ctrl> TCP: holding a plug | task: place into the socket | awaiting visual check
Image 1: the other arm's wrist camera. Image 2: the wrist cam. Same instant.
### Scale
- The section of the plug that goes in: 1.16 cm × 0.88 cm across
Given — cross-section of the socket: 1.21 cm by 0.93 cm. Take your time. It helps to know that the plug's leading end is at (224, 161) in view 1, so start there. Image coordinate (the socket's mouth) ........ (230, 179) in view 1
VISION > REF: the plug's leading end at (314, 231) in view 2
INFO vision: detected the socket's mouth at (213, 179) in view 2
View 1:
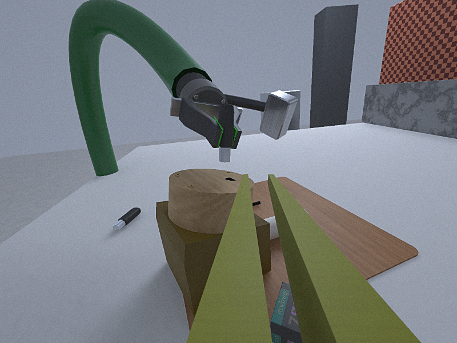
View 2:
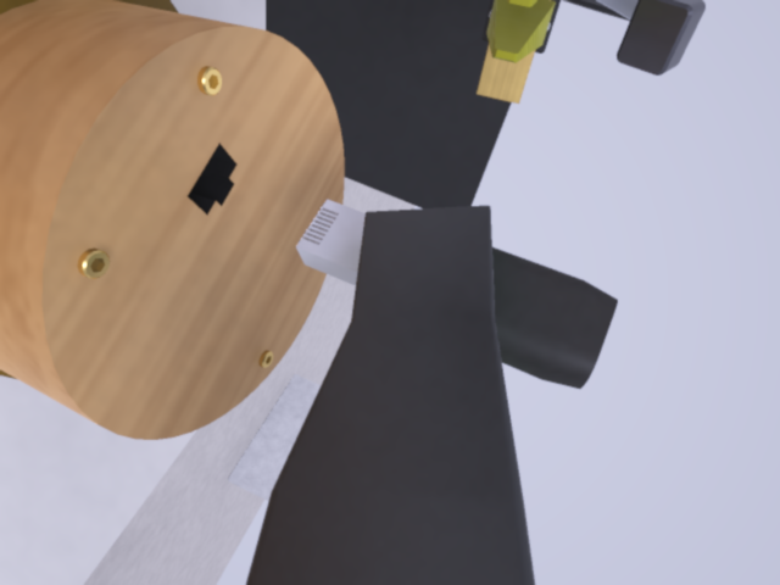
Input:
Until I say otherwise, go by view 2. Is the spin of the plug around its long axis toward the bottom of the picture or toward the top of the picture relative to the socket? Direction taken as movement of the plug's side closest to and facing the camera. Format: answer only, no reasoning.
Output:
up

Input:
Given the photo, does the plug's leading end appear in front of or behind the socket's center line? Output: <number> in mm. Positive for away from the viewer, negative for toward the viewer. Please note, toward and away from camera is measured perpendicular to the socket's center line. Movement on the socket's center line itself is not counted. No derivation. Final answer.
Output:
8.0

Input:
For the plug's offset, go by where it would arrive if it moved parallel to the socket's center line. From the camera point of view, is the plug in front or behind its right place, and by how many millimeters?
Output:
Behind, 8.0 mm

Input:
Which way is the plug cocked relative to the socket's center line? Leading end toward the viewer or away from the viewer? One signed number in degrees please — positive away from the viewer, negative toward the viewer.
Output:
-2

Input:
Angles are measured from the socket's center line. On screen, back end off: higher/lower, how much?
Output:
Lower, 3°

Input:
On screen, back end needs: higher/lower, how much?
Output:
Higher, 3°
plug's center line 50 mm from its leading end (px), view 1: (226, 110)
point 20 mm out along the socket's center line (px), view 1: (232, 160)
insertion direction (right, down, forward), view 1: [-0.09, 0.97, 0.24]
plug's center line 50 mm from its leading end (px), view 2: (569, 332)
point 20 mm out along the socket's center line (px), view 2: (301, 207)
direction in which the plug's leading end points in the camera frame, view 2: [-0.89, -0.37, 0.28]
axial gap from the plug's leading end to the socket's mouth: 19.6 mm
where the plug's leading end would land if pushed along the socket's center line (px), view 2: (234, 204)
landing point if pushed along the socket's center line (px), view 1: (223, 179)

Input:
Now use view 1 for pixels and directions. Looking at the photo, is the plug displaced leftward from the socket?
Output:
Yes

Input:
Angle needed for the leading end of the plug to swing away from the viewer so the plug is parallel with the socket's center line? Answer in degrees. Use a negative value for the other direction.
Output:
0
